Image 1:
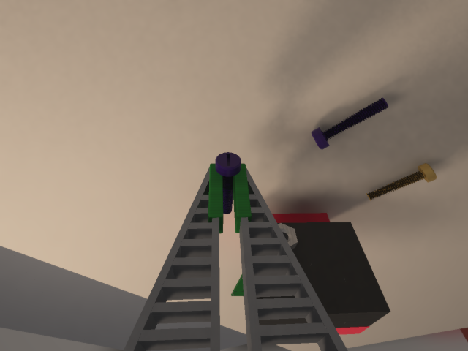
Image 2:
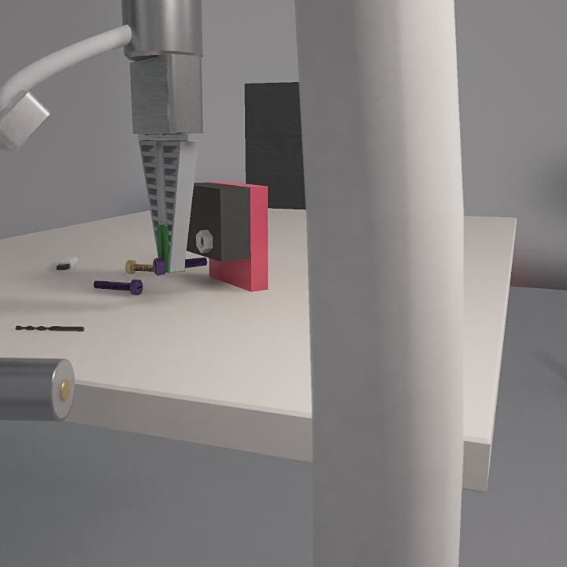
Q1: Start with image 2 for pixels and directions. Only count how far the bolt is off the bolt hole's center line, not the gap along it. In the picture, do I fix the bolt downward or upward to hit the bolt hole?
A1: Fix it upward in the picture.

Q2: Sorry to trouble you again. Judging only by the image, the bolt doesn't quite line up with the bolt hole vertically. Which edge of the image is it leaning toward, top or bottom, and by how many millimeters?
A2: Bottom, 18 mm

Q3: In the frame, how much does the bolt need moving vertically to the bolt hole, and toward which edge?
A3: 18 mm, toward the top edge

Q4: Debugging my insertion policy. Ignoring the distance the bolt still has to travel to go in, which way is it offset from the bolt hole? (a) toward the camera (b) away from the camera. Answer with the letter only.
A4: a
